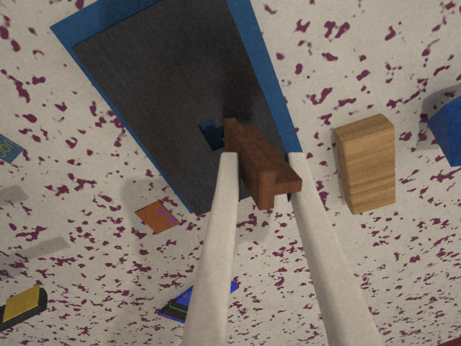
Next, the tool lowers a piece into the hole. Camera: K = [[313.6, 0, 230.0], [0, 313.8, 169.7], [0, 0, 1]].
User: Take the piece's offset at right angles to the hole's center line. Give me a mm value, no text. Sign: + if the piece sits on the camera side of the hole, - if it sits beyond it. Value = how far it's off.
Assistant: 3.3
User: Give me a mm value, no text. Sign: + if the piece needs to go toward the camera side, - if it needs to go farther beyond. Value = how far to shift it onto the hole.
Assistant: -3.3
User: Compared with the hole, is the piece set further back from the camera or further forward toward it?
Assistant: Further forward
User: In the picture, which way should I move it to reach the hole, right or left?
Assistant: left
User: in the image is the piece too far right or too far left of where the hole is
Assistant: too far right
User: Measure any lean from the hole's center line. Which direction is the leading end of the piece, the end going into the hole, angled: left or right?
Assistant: left
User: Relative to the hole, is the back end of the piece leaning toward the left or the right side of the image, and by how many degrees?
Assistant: Toward the right side, 10 degrees
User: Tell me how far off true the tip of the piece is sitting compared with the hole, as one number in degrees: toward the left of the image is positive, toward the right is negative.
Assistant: 10°
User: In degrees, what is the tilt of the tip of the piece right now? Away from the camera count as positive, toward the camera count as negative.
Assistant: +8°
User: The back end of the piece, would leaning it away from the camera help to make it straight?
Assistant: Yes
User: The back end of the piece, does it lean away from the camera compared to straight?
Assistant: No
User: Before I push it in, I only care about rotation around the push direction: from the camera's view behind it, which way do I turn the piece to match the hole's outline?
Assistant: Counterclockwise
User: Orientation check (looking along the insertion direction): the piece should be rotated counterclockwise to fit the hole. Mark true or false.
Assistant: True
